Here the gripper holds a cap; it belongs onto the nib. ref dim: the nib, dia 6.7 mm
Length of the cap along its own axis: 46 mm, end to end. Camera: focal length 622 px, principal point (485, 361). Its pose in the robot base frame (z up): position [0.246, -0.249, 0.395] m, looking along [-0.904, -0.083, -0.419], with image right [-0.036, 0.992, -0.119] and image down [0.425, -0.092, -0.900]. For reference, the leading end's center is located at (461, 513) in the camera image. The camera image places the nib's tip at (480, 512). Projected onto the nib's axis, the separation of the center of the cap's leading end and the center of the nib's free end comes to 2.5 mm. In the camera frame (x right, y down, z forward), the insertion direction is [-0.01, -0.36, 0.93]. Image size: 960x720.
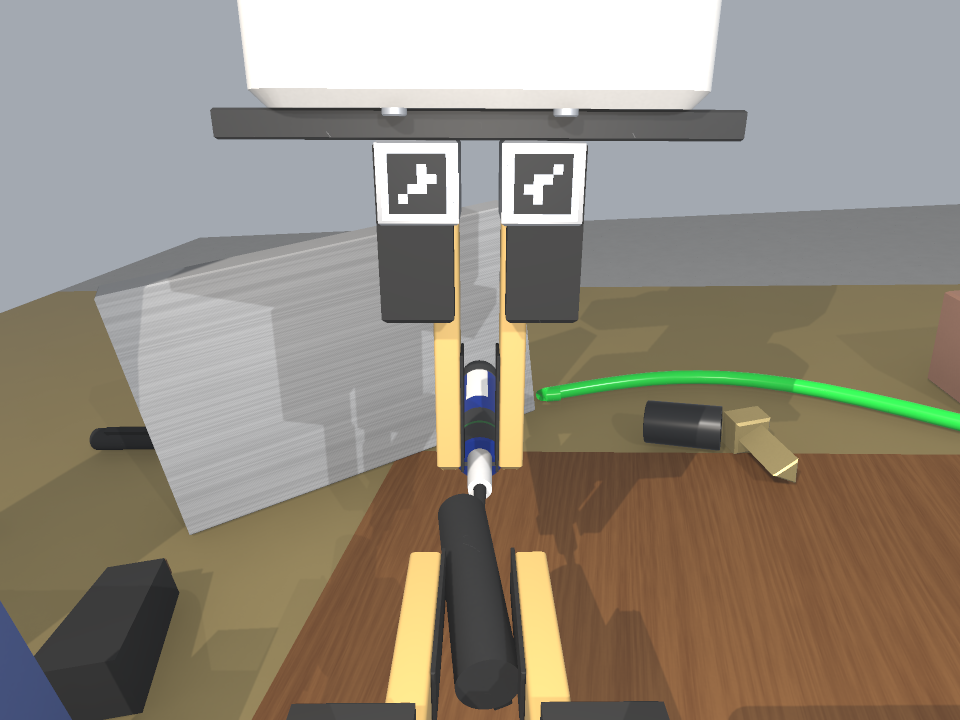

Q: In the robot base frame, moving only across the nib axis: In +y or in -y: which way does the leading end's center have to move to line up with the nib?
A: +y

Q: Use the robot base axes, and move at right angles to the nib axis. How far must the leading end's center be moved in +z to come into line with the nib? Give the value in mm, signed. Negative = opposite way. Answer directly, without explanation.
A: -2.1

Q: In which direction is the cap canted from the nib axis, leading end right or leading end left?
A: Left

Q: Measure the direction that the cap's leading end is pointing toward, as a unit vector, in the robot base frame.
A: [-0.99, -0.17, -0.03]

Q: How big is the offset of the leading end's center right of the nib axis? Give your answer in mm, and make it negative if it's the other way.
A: -4.3

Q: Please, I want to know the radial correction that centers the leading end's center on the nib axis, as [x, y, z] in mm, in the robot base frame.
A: [-0.1, 4.0, -2.1]

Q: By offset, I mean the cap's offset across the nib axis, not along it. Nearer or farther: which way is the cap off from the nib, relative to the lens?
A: Nearer

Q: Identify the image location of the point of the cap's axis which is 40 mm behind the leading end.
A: (483, 653)

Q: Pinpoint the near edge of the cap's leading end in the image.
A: (462, 493)

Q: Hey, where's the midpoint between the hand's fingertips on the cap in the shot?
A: (478, 568)

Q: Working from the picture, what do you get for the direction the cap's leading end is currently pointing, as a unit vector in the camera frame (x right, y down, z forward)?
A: [-0.13, -0.38, 0.92]

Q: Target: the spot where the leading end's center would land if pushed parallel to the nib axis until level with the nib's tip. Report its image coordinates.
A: (461, 506)
